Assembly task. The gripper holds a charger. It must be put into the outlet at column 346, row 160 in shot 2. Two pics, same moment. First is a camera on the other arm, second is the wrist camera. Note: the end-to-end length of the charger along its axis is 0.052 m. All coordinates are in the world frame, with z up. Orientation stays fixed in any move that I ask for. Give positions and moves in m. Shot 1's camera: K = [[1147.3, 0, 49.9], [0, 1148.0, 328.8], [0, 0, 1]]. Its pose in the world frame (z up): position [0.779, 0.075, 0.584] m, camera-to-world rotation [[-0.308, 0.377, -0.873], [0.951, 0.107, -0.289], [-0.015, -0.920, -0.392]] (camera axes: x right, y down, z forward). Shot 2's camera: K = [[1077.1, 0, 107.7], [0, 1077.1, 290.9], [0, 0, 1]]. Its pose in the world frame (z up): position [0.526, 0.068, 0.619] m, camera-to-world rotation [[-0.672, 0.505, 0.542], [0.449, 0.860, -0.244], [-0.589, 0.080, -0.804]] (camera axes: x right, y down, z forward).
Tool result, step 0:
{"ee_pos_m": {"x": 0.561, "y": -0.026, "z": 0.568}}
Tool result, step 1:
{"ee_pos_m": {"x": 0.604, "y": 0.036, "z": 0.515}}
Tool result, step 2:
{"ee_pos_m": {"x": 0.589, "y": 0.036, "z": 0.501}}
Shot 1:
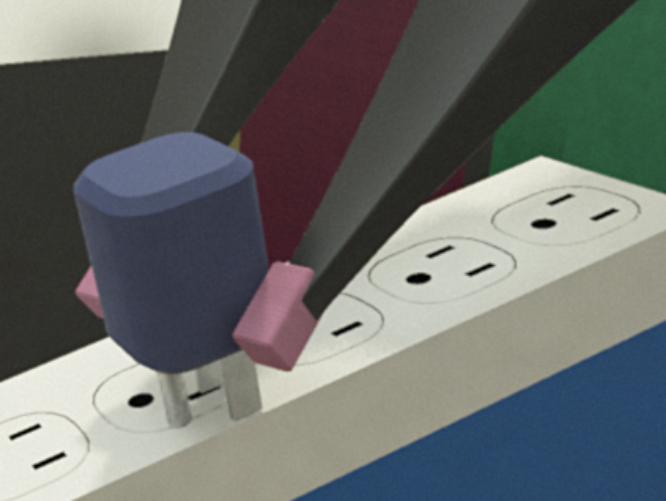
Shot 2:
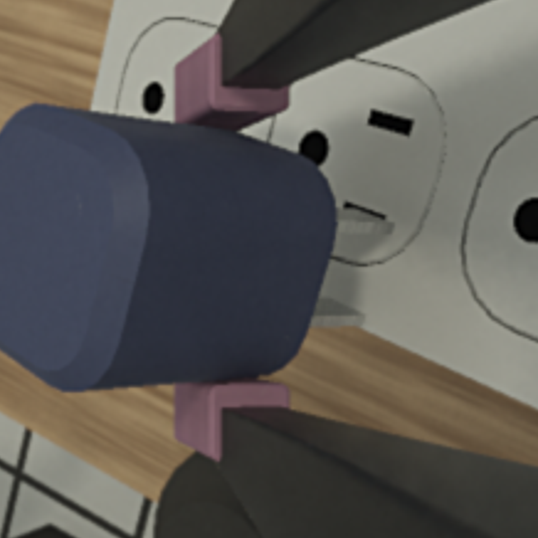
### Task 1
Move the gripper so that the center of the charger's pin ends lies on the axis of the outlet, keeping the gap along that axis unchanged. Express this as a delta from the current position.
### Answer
{"x": -0.008, "y": -0.010, "z": -0.001}
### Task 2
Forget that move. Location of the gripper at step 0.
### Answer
{"x": 0.561, "y": -0.026, "z": 0.568}
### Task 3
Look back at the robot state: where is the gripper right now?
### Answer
{"x": 0.589, "y": 0.036, "z": 0.501}
